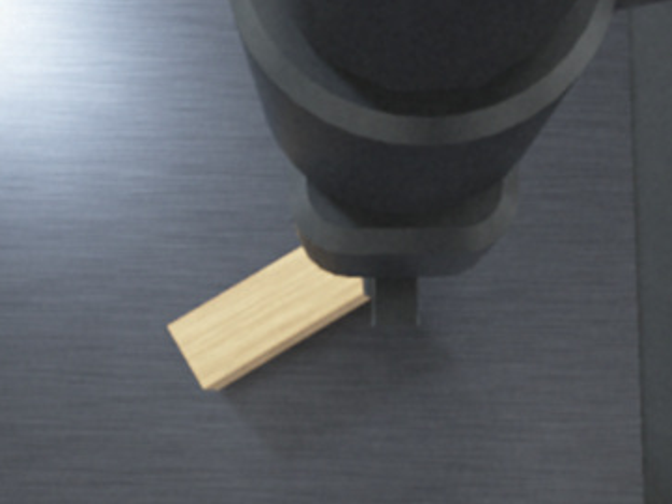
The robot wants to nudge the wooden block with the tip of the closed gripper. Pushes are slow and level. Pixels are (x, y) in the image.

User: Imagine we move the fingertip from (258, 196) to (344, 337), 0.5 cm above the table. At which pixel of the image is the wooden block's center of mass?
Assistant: (277, 309)

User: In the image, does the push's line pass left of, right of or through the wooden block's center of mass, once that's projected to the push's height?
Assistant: Right of it

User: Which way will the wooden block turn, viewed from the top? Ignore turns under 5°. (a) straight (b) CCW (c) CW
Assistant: c
